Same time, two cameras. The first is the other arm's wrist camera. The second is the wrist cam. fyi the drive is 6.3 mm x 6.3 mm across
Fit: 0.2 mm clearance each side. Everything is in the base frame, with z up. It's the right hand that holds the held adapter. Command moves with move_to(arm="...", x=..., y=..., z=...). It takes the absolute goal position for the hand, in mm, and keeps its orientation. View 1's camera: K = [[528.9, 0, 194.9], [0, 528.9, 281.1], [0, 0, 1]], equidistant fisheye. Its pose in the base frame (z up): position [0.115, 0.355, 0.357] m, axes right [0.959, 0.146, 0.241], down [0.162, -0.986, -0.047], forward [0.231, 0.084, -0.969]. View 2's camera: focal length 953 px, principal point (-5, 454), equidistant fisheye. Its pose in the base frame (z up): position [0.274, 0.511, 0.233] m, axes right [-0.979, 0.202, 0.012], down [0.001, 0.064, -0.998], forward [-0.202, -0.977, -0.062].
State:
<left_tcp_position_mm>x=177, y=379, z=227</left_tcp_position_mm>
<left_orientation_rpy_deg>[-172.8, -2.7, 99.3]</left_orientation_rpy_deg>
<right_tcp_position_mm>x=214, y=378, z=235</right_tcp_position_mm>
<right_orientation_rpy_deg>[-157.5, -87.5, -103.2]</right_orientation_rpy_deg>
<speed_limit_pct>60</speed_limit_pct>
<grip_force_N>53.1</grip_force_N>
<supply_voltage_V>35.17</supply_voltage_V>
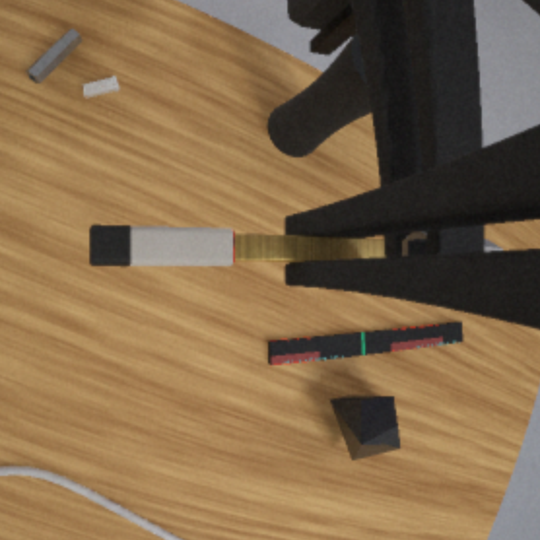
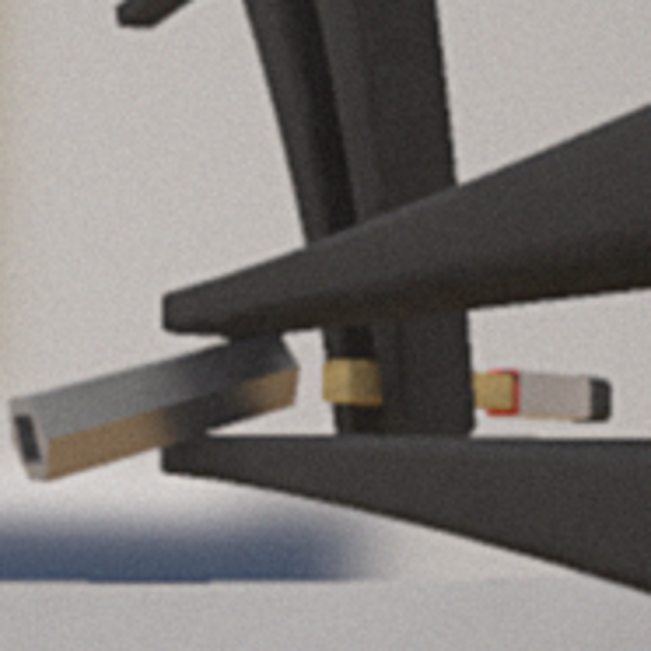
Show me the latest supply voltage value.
35.17 V

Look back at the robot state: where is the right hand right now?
x=214, y=378, z=235

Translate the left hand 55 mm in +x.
move_to(arm="left", x=232, y=379, z=227)

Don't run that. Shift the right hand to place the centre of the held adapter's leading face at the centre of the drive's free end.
move_to(arm="right", x=202, y=376, z=234)
